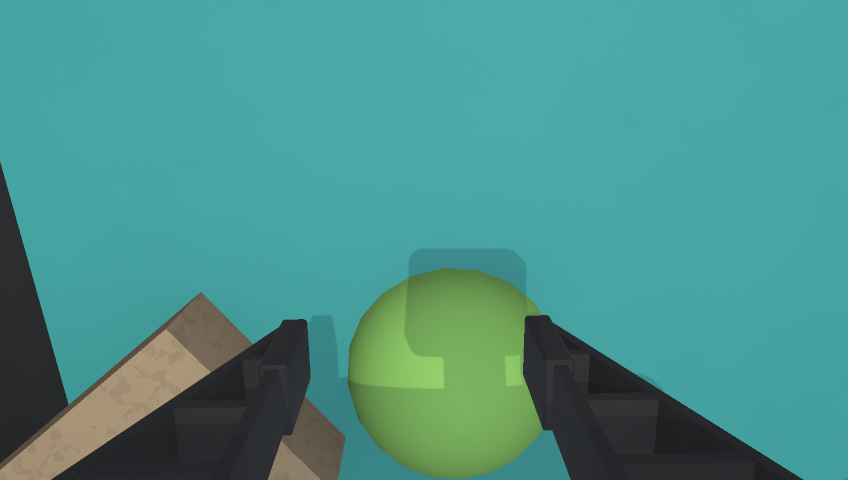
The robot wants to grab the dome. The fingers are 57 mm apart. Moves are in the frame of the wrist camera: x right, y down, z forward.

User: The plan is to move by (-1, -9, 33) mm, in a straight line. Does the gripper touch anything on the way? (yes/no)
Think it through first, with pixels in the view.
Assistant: Path of the gripper's tip: (416, 347) to (415, 301)
Height above the table: 37 mm to 2 mm
After 12 mm, a finger hits the dome at (518, 354).
Answer: yes
